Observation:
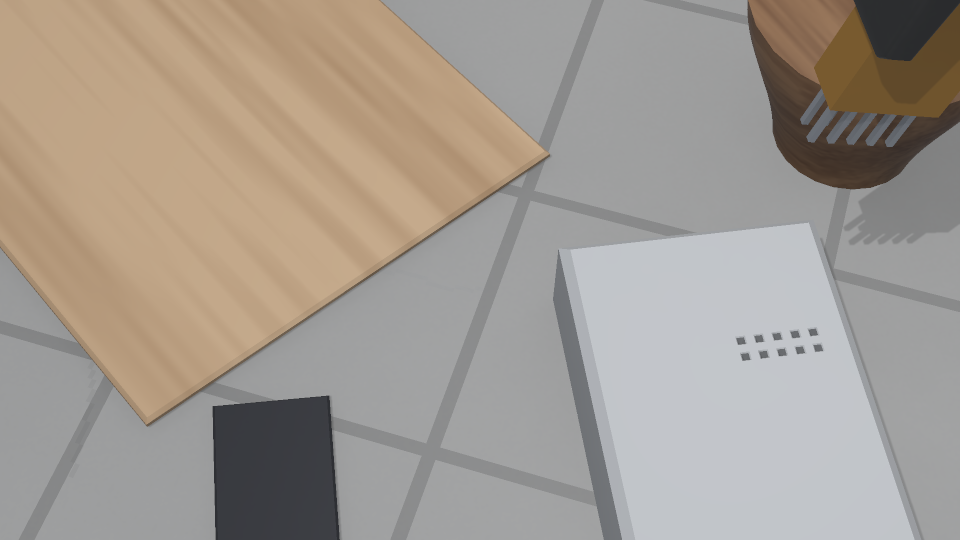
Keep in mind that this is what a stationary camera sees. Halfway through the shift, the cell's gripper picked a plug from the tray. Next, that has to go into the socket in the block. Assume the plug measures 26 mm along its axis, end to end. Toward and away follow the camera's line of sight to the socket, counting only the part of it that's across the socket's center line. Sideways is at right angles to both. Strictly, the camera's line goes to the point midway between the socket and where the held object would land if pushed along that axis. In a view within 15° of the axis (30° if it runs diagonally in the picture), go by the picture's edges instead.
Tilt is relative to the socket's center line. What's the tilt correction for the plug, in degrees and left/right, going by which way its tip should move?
14° right
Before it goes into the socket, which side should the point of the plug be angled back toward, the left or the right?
It should be angled back toward the right.
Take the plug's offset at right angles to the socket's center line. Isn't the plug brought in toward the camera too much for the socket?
No
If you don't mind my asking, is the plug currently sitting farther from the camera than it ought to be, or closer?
farther
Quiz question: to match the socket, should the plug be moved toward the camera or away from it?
Toward it
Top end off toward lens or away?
away
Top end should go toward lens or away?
toward
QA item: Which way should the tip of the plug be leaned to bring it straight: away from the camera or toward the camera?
The tip should be leaned 7° away from the camera.
